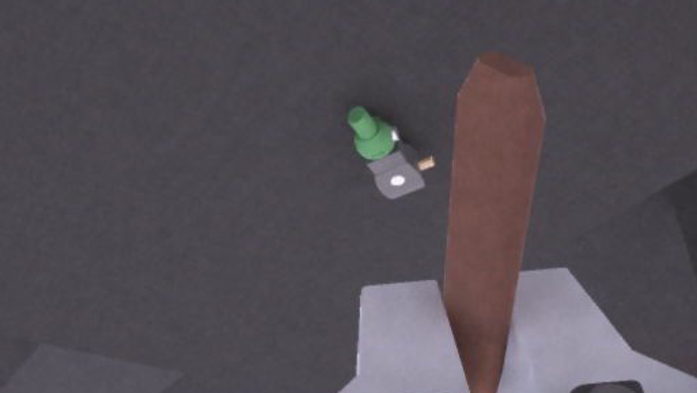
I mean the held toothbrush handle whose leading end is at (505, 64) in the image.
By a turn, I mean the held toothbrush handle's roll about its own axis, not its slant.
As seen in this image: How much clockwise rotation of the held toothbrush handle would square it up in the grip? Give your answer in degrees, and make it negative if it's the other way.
29
